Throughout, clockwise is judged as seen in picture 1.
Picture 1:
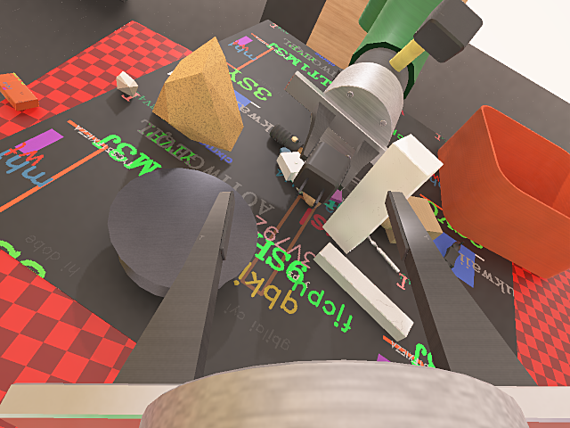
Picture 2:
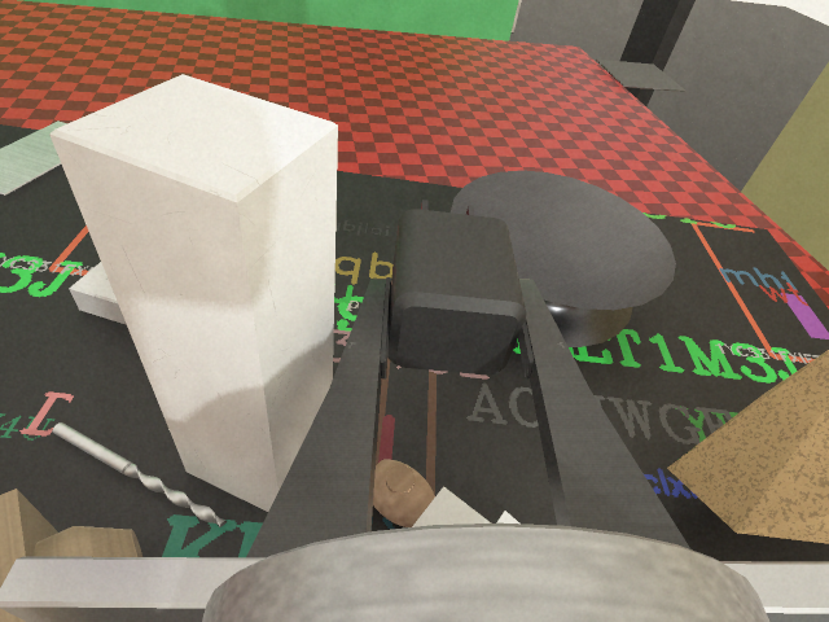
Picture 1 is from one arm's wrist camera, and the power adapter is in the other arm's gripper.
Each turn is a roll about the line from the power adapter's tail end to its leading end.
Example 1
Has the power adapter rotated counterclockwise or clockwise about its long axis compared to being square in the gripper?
Counterclockwise
